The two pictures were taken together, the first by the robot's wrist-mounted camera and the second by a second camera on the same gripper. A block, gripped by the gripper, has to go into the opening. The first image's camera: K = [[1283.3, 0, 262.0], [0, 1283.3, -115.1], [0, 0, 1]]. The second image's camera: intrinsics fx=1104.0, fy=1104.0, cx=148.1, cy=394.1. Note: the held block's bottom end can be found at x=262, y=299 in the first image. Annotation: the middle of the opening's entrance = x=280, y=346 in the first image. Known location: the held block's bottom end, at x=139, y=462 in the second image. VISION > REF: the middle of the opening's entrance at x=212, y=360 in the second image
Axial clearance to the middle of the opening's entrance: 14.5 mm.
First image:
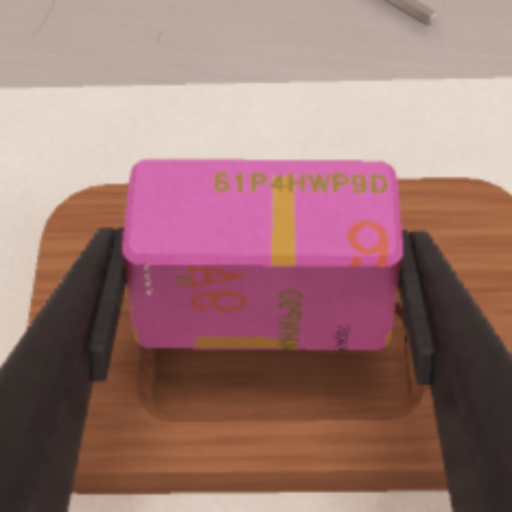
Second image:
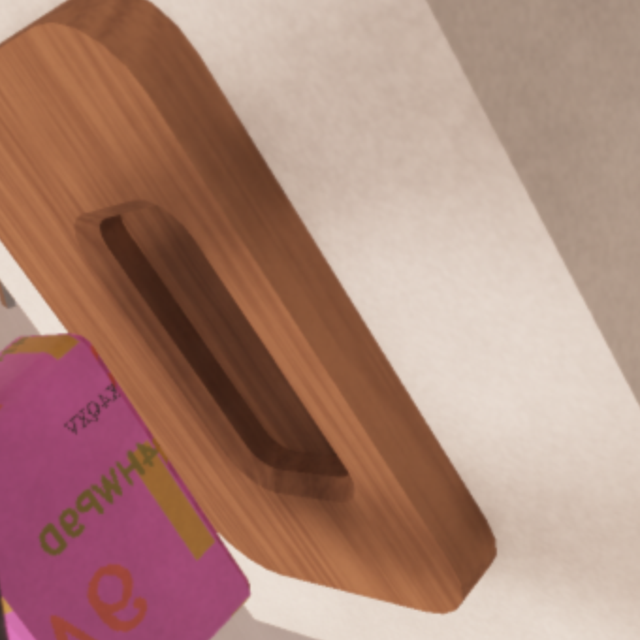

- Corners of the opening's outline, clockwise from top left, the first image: x=157, y=292, x=403, y=288, x=413, y=405, x=148, y=408
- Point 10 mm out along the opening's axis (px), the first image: x=277, y=311
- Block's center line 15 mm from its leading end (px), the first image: x=262, y=239
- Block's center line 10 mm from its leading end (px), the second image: x=71, y=525
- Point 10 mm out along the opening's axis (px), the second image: x=153, y=420
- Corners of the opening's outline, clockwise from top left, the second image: x=77, y=232, x=163, y=212, x=350, y=492, x=251, y=478
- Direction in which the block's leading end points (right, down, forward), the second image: [0.68, -0.61, 0.40]
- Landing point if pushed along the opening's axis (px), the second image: x=225, y=374
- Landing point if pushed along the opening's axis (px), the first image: x=266, y=350
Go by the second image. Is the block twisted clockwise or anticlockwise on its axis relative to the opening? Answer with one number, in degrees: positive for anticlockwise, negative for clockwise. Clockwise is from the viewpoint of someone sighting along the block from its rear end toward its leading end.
0.0
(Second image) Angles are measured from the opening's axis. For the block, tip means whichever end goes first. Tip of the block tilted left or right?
Right
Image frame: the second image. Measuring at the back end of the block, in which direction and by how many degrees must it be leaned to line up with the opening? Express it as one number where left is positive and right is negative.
-2.4°
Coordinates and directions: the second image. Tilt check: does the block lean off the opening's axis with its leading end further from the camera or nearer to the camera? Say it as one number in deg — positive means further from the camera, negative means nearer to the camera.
1.2
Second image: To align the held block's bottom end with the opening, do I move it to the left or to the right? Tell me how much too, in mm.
Left, 2.1 mm
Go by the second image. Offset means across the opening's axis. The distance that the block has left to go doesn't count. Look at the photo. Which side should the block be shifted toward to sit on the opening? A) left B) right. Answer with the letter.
A
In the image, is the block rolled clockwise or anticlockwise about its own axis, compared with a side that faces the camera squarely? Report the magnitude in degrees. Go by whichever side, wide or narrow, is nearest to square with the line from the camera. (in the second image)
Clockwise, 23.3 degrees
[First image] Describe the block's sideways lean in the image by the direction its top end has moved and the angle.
Right, 2.7°
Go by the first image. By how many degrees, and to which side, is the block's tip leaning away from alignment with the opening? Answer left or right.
2.7 degrees, left
